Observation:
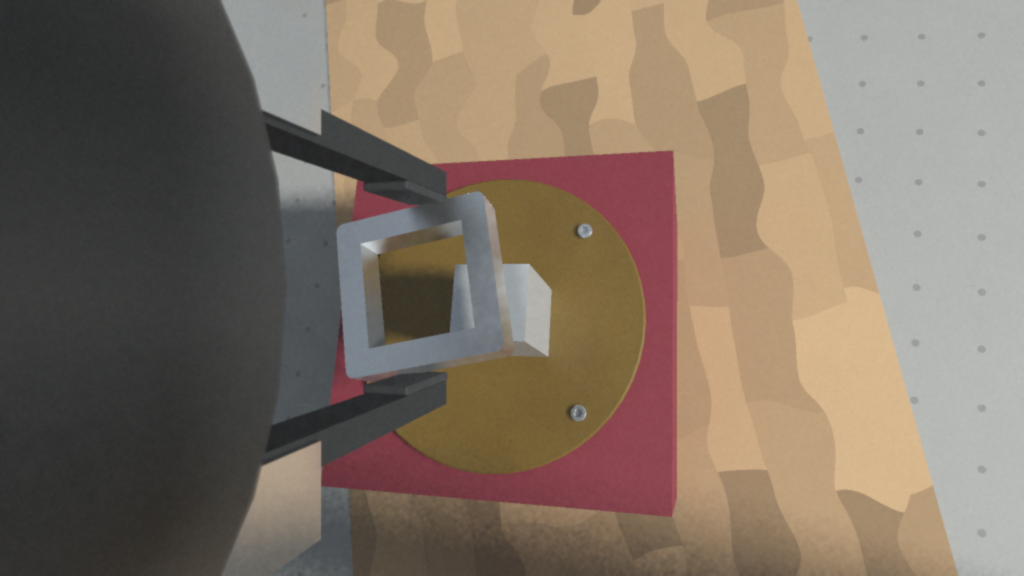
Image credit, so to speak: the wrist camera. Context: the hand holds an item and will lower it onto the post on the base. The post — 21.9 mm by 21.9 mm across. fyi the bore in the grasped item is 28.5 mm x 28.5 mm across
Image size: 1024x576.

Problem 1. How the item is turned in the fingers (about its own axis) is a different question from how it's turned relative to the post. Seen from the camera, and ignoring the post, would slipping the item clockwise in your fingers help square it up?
Yes
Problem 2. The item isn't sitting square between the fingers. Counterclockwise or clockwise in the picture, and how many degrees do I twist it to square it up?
Clockwise, 12°
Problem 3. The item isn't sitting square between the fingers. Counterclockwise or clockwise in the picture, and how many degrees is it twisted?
Counterclockwise, 12°
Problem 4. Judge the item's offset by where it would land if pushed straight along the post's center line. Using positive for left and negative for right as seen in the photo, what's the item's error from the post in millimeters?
+13 mm
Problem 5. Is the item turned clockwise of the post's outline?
No.
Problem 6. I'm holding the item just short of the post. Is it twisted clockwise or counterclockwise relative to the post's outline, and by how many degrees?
Counterclockwise, 12 degrees.
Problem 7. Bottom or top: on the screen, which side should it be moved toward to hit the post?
bottom
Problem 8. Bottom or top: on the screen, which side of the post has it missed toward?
top
